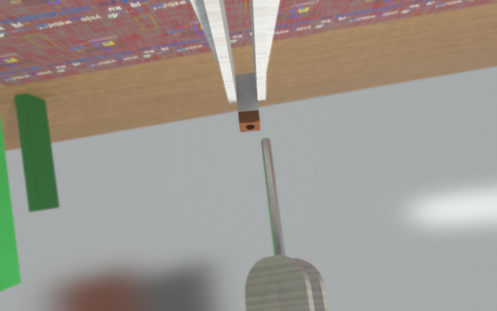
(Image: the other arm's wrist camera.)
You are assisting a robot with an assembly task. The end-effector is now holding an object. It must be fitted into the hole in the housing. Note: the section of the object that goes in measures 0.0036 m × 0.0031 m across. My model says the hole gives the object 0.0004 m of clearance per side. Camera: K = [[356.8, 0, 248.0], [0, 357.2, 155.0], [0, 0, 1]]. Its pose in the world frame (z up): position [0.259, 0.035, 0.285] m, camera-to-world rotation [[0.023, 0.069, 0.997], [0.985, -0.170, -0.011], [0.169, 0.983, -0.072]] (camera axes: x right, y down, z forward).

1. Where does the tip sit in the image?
(265, 140)

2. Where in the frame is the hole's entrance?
(249, 127)

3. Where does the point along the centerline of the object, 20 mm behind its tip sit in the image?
(271, 186)

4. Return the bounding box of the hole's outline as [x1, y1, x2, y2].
[244, 124, 255, 129]

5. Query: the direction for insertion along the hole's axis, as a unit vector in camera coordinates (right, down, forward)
[-0.08, -0.90, 0.42]

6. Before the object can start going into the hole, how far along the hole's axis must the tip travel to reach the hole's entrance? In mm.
9 mm

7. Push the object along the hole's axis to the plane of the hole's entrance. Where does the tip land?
(263, 120)

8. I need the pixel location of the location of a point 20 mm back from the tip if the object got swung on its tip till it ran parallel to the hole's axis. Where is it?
(271, 189)

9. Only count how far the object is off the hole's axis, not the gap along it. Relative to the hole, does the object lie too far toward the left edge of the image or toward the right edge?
It lies too far toward the right edge.

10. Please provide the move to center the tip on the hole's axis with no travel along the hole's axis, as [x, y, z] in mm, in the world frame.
[4.2, -5.6, 1.2]

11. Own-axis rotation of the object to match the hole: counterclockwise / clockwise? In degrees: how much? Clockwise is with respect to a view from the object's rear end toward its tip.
Hard to tell from this view: somewhere between 21° clockwise and 30° counterclockwise. A closer look or another angle would help.

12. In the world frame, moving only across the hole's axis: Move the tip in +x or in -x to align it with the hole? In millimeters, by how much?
4 mm +x

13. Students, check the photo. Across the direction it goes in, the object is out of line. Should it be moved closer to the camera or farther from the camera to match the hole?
Farther

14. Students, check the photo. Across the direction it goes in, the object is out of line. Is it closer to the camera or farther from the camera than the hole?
Closer

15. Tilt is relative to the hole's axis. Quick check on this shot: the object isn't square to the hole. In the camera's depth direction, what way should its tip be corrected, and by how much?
Toward the camera, 7°

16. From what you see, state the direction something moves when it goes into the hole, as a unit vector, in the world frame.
[0.35, 0.07, -0.93]

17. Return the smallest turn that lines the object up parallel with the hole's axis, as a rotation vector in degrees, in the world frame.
[0, 7, 1]
